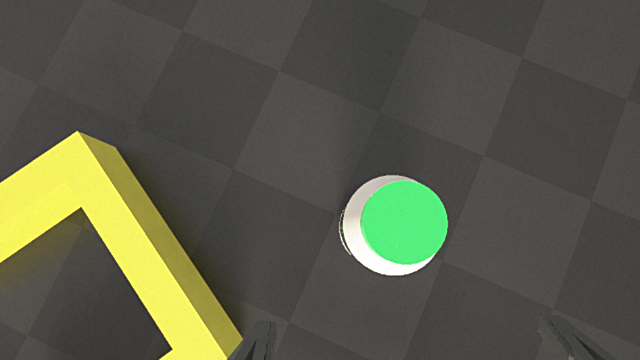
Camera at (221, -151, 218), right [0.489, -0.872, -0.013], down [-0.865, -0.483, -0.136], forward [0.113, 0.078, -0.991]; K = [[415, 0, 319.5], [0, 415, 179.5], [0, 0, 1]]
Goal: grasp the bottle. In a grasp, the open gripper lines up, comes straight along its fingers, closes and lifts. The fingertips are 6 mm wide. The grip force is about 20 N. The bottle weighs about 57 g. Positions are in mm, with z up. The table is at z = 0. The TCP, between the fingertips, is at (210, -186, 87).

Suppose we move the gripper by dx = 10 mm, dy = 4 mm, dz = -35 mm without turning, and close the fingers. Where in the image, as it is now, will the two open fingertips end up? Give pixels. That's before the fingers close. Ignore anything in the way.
(291, 281) and (494, 276)

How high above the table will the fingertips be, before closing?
52 mm

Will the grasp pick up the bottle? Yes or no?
No
